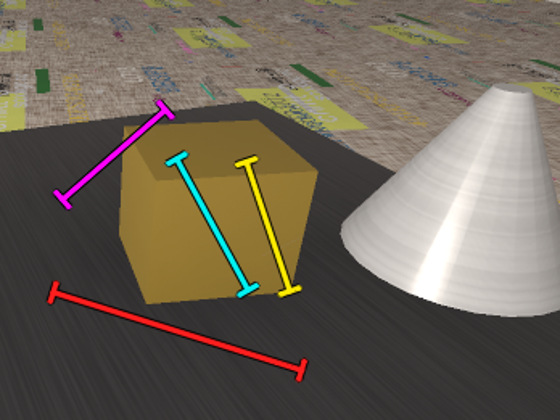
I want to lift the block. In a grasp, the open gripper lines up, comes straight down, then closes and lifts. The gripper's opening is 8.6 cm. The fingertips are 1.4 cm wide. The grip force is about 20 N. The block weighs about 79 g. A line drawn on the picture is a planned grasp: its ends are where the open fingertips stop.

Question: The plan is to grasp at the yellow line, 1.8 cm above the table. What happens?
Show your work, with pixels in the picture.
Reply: Open fingertips: (289, 291) and (246, 161)
Way in: clear.
The fingers overlap it by 2.5 cm from their tips.
Width at the pads: 4.4 cm
Once gripped, the pads press on it about 5° from head-on.
Weight: about 79 g
Center of mass: (205, 207), 2.1 cm horizontally from the middle of where it's gripped
The pads can hold that.
Answer: It's held firmly, and lifts cleanly.
